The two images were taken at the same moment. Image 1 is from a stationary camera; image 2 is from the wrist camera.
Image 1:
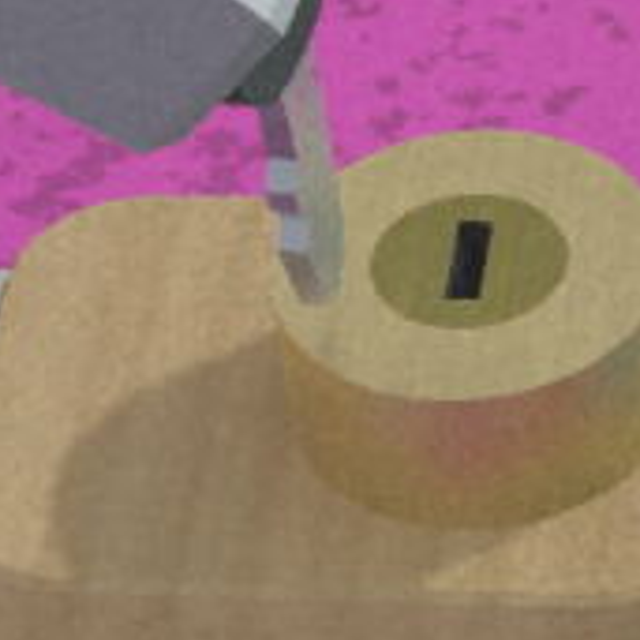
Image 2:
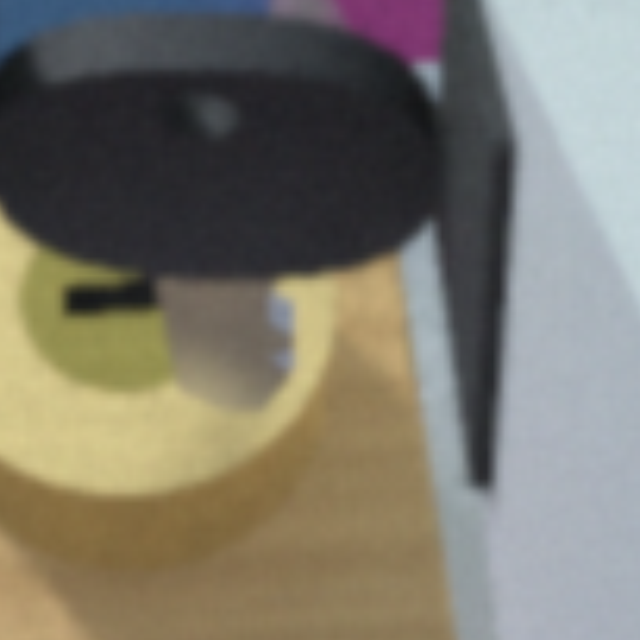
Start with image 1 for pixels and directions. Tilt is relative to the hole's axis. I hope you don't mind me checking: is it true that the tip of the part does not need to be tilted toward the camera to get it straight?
Yes
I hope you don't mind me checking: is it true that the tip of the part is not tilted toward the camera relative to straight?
No
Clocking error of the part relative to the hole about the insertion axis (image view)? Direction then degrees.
CW 7 deg
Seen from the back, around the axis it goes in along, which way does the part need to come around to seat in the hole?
Counterclockwise
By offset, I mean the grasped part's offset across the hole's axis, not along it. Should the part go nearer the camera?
No
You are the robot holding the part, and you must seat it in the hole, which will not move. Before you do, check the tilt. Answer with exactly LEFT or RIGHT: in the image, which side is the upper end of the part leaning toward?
LEFT
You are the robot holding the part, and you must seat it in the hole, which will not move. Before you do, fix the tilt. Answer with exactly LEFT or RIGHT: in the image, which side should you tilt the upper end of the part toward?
RIGHT
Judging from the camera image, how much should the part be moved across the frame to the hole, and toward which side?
10.0 mm toward the right
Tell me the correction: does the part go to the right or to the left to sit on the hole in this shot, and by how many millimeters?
To the right, 10.0 millimeters
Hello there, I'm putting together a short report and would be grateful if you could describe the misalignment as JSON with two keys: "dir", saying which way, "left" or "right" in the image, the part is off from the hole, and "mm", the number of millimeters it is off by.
{"dir": "left", "mm": 10.0}
